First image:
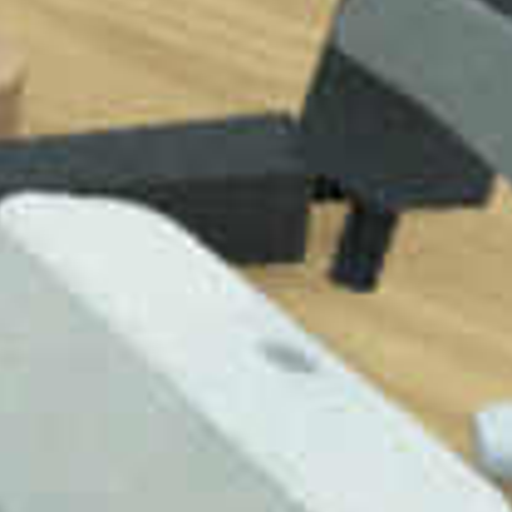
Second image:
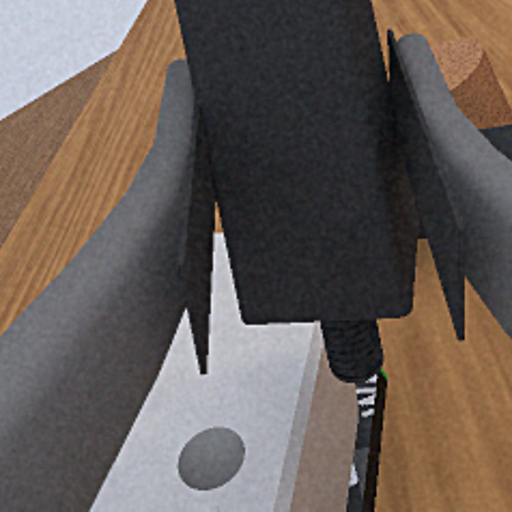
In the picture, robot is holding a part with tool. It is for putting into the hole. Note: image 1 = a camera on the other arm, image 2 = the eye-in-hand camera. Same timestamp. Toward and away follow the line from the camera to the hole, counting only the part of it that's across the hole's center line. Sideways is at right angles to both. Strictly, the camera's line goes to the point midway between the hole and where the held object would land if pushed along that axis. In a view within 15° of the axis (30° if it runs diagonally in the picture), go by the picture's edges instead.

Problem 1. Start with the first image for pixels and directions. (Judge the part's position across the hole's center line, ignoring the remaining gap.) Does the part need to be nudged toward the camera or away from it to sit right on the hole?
Toward it
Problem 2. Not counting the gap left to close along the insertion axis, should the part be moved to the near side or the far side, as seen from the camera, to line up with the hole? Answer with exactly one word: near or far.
near
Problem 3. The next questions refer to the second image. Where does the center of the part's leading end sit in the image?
(357, 363)
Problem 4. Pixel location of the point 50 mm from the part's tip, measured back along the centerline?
(286, 34)
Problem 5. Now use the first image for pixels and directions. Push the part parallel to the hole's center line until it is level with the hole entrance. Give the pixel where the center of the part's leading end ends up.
(332, 320)
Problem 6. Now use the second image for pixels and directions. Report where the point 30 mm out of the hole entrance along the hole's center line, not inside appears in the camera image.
(168, 284)
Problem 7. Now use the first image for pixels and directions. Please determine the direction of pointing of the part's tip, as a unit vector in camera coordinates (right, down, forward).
[-0.21, 0.88, 0.42]
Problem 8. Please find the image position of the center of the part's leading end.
(350, 283)
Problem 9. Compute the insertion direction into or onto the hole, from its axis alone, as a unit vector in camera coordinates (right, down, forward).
[-0.32, 0.84, 0.44]
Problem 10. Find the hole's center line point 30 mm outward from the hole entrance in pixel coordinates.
(382, 162)
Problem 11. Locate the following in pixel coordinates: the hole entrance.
(287, 357)
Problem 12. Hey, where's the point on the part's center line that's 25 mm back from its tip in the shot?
(405, 122)
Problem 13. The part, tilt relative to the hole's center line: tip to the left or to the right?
right
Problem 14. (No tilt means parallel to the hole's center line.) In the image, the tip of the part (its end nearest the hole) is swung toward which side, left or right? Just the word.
right
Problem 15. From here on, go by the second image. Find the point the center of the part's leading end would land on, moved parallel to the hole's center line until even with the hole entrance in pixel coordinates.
(362, 396)
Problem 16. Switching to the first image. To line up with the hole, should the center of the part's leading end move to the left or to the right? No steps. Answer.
left
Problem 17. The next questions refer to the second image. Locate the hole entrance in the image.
(211, 457)
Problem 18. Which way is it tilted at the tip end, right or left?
right
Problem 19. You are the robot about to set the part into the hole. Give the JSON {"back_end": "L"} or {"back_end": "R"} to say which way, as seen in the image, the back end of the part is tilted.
{"back_end": "L"}
